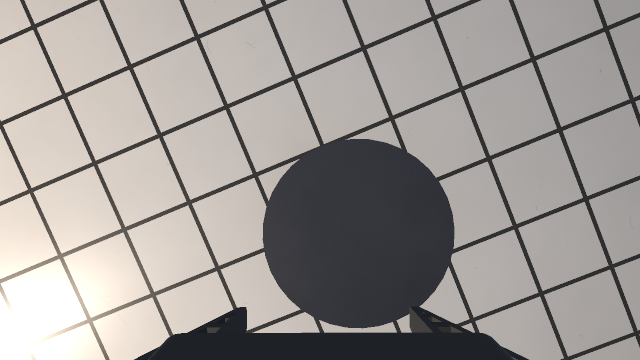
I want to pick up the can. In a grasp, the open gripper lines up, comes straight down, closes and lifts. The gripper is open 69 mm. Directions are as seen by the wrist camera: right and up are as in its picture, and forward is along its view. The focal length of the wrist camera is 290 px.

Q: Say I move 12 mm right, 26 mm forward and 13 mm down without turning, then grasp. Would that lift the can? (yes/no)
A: no
